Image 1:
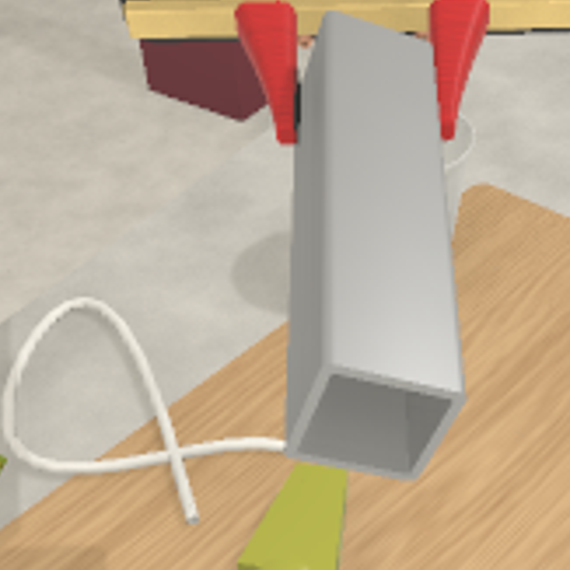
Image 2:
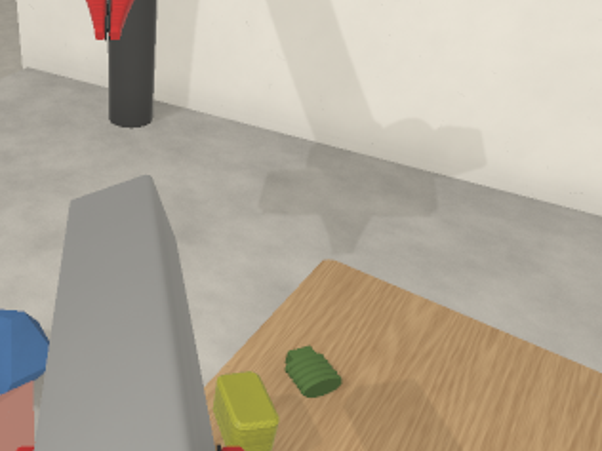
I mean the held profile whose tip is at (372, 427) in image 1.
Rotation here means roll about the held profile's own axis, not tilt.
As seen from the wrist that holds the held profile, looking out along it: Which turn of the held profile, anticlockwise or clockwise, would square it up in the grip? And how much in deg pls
Clockwise, 21°
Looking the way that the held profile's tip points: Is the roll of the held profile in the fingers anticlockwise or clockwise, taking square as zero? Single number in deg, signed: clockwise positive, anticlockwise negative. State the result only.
-21
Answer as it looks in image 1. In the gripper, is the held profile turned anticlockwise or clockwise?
Clockwise
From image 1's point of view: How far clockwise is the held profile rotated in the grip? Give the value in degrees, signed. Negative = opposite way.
21
